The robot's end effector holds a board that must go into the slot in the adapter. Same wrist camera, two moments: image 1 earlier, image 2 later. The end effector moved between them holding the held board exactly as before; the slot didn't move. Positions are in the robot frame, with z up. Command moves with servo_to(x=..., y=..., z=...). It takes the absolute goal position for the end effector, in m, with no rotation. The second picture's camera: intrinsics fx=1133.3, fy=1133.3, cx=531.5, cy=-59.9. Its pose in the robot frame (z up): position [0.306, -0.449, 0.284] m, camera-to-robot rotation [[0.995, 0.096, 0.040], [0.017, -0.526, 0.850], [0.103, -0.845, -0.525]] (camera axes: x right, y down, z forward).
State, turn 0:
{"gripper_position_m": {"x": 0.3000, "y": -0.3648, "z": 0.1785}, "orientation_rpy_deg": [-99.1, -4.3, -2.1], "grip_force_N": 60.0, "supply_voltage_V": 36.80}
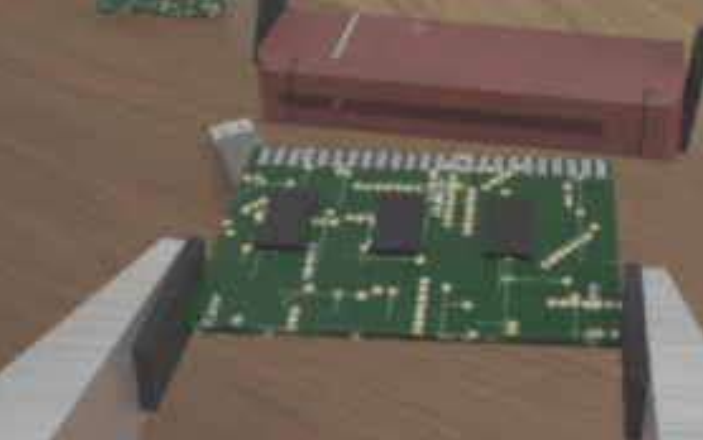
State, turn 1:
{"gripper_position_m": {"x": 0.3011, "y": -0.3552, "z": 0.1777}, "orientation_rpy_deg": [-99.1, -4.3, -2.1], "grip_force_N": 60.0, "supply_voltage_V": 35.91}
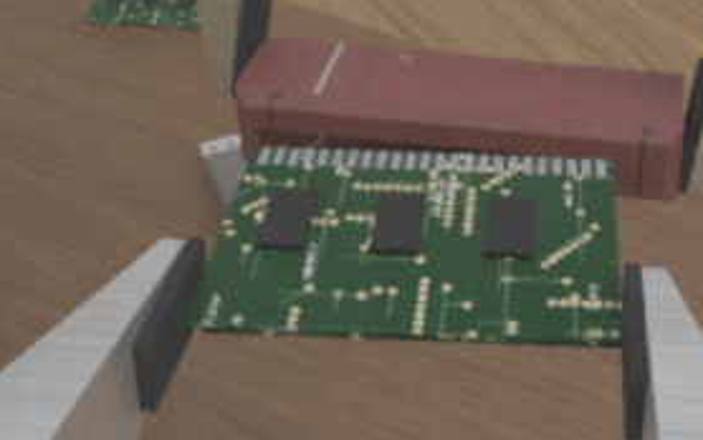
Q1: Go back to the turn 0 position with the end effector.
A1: servo_to(x=0.3000, y=-0.3648, z=0.1785)

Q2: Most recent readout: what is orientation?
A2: [-99.1, -4.3, -2.1]
